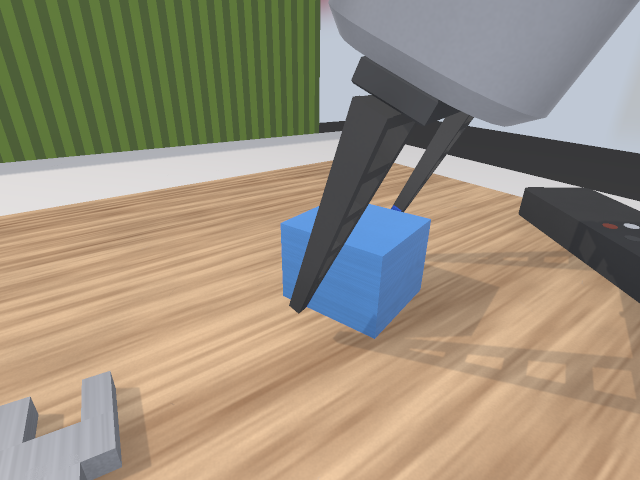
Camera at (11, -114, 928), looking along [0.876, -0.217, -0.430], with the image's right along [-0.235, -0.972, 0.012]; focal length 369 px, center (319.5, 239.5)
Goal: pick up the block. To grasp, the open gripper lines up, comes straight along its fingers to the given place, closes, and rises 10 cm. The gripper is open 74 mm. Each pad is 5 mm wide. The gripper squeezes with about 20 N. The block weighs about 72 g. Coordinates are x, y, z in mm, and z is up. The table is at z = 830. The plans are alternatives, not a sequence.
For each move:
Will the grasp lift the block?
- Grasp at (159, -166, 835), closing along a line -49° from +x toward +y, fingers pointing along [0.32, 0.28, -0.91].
Yes.
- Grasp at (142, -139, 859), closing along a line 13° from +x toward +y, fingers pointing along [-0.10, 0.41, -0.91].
No.
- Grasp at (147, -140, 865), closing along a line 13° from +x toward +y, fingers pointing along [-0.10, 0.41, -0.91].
No.
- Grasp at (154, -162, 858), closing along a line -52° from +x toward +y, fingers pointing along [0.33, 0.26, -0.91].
Yes.
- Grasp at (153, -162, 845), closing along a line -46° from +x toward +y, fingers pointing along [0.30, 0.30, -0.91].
Yes.
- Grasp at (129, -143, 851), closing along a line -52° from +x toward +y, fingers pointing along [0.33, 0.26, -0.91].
No.
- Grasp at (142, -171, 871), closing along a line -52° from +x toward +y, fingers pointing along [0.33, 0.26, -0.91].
No.
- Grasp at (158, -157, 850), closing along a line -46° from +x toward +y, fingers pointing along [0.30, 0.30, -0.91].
Yes.
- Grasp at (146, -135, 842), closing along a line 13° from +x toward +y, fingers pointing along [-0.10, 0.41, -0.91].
No.
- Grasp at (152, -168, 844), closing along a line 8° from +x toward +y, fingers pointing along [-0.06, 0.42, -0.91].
Yes.
